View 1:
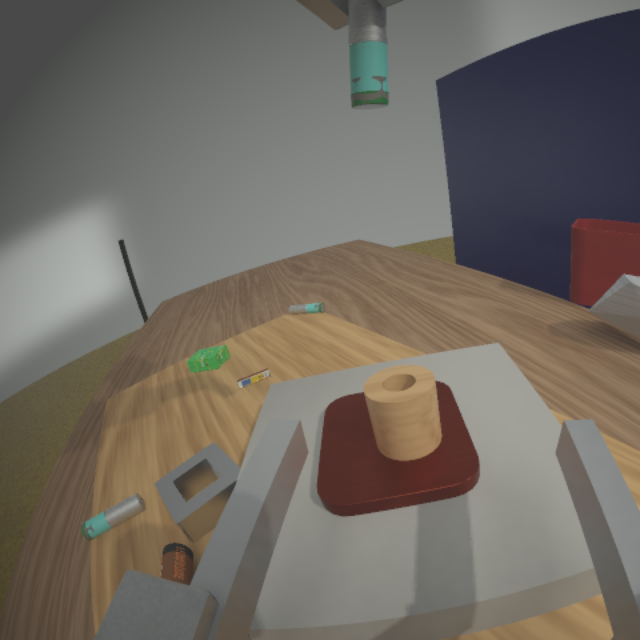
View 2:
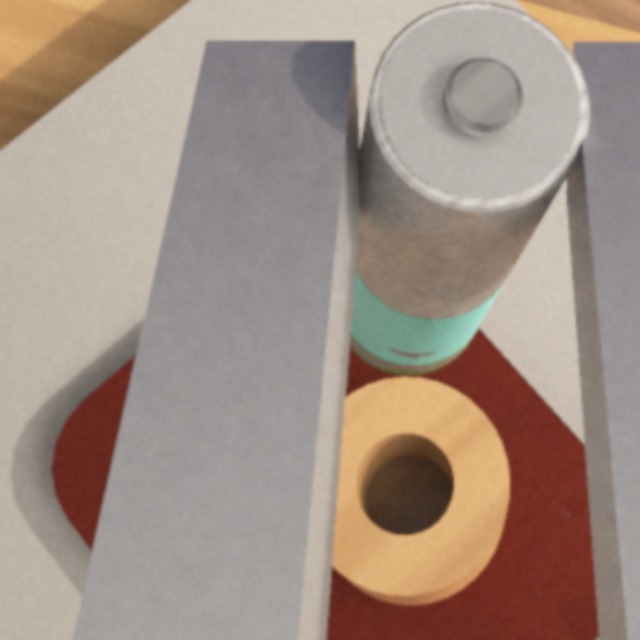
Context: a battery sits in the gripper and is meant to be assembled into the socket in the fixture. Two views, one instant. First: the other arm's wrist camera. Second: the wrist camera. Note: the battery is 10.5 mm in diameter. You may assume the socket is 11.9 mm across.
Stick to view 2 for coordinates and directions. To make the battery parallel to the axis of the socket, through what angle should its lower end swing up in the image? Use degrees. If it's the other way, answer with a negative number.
0
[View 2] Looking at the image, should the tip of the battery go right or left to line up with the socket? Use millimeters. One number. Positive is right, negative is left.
-3
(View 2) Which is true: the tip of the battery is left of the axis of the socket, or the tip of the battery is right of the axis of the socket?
right
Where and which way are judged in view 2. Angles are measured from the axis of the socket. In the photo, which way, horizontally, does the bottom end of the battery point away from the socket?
Left
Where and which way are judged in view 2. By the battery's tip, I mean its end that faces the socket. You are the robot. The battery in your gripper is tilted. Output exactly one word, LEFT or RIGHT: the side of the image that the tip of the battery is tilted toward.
LEFT
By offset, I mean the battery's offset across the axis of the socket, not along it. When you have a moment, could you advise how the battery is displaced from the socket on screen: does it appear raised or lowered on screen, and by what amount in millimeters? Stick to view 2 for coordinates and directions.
Raised, 3 mm
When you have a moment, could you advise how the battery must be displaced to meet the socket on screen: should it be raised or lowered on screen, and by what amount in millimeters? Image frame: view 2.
Lowered, 3 mm
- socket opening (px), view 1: [398, 382]
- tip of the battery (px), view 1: [370, 106]
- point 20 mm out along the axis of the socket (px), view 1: [389, 329]
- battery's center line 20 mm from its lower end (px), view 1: [368, 45]
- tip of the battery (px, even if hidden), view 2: [407, 301]
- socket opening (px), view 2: [405, 483]
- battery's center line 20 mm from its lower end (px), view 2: [433, 230]
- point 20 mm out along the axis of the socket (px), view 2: [399, 463]
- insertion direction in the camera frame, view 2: [0.01, 0.41, 0.91]
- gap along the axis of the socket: 90 mm
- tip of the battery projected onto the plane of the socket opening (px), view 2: [430, 459]
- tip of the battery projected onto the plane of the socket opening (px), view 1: [410, 380]
